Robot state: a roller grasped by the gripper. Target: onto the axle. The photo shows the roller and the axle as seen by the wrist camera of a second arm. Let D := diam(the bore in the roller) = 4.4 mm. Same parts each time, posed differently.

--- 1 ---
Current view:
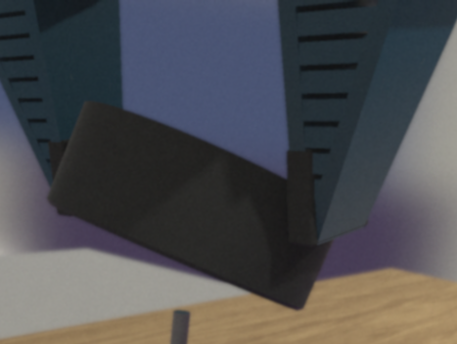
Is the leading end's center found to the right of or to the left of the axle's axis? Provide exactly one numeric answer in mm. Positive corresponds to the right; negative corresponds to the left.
-2.2
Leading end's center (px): (175, 257)
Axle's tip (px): (181, 311)
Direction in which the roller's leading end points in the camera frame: [-0.39, 0.91, 0.11]

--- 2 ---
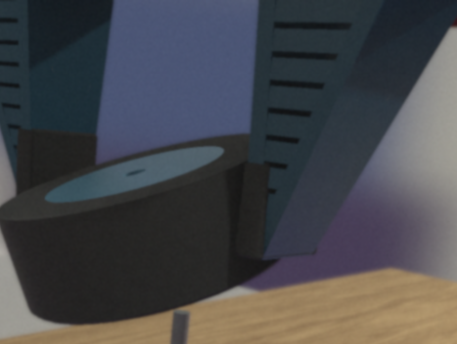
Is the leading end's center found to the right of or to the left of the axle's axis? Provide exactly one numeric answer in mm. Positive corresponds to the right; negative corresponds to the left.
-4.8
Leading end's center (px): (161, 269)
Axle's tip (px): (181, 311)
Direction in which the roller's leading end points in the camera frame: [0.24, 0.89, 0.38]

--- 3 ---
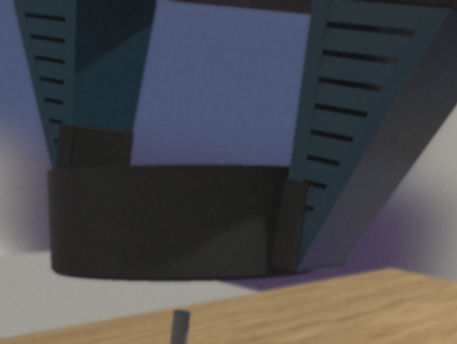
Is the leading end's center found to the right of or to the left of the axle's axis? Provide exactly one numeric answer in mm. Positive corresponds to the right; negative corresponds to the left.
-0.1
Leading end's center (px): (185, 269)
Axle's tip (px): (181, 311)
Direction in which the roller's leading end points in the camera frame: [0.01, 0.98, 0.18]

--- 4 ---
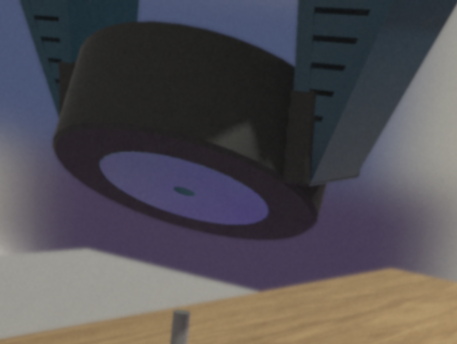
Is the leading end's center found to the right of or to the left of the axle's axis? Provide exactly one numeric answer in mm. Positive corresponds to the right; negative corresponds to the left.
-1.9
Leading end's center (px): (184, 191)
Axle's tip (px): (181, 311)
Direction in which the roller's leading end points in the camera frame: [-0.26, 0.96, -0.13]

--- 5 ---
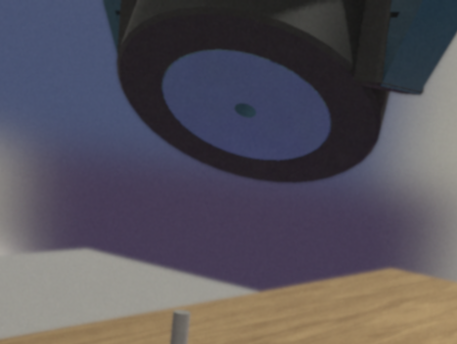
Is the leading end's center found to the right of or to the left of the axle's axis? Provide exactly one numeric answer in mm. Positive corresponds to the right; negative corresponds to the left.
+8.2
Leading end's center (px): (245, 110)
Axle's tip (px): (181, 311)
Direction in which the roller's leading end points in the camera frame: [-0.27, 0.92, -0.28]

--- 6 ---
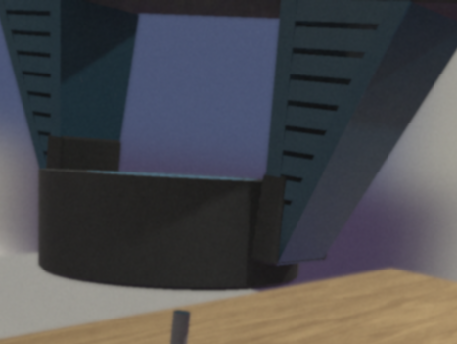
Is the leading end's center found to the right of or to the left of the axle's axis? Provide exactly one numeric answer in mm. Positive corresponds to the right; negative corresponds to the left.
-3.3
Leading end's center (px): (169, 271)
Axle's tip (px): (181, 311)
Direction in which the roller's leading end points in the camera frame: [-0.05, 0.97, 0.23]

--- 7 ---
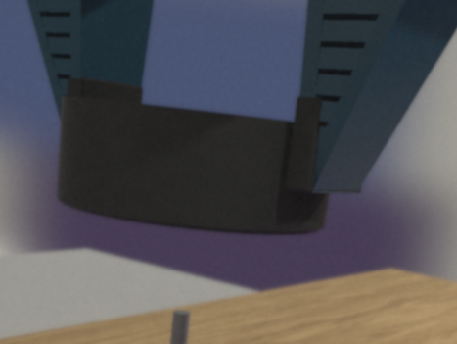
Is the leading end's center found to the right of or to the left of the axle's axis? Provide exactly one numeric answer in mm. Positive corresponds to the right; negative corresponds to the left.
0.0
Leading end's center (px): (191, 212)
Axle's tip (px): (181, 311)
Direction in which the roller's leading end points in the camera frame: [-0.11, 0.96, 0.27]

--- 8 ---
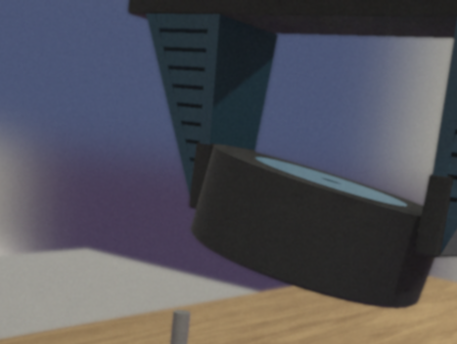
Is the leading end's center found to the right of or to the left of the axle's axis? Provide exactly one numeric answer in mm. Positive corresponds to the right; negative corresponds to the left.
+24.3
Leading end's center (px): (303, 264)
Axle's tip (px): (181, 311)
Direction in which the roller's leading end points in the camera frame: [-0.28, 0.91, 0.31]
